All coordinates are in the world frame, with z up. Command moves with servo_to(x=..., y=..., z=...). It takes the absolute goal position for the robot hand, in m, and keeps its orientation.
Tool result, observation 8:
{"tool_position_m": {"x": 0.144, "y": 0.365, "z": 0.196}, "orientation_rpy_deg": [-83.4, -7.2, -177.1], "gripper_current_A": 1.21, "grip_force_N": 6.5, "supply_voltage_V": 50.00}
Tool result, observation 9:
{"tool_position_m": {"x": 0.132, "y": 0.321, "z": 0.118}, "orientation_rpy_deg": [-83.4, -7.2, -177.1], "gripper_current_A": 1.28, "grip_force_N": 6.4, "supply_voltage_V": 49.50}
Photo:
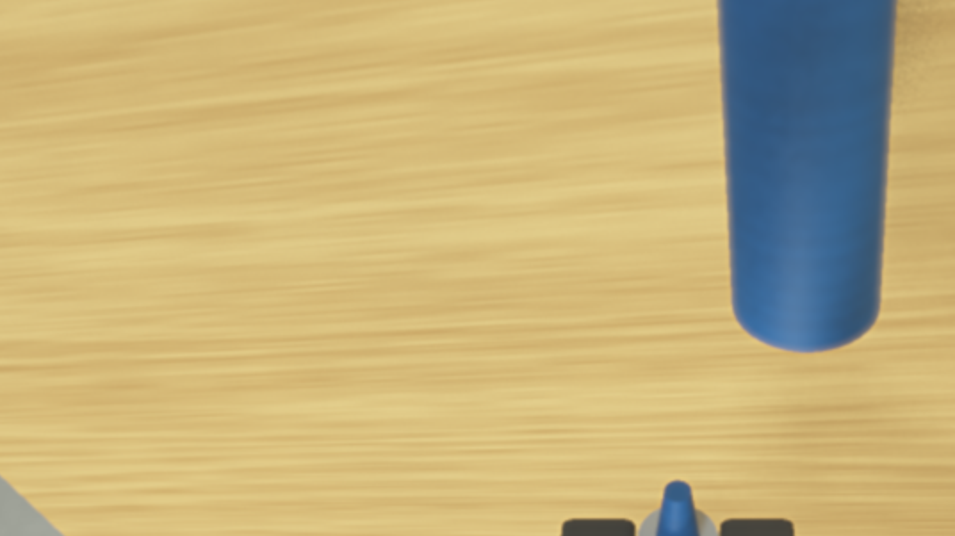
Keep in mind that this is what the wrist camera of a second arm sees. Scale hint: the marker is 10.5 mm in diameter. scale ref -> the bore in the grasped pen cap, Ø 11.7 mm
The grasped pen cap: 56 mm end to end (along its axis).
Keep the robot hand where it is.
servo_to(x=0.132, y=0.321, z=0.118)

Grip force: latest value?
6.4 N
